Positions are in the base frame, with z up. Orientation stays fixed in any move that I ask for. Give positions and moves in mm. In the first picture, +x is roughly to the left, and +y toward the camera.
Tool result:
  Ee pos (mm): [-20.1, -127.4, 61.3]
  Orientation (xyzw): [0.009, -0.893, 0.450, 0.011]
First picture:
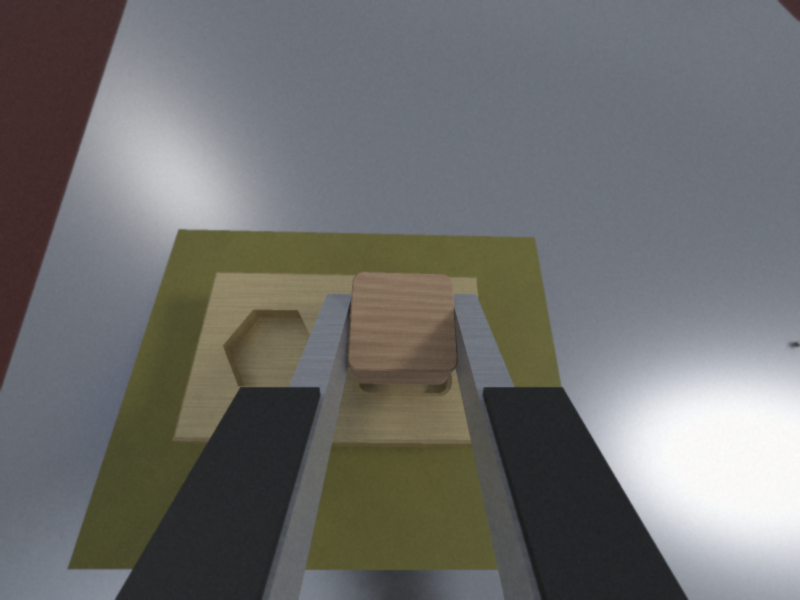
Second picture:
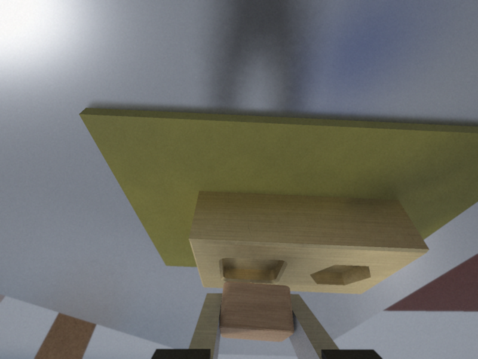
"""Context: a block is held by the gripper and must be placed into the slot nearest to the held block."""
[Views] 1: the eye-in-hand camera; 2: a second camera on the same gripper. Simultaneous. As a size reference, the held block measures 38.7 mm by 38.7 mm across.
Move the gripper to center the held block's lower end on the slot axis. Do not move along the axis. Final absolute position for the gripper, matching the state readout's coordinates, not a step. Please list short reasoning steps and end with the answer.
Now at [-20.1, -127.4, 61.3]
Move by [-1.9, 0.1, 0.0]
x: -20.1 - 1.9 = -22.0
y: -127.4 + 0.1 = -127.3
z: 61.3 + 0.0 = 61.3
=> [-22.0, -127.3, 61.3]
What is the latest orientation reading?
[0.009, -0.893, 0.450, 0.011]
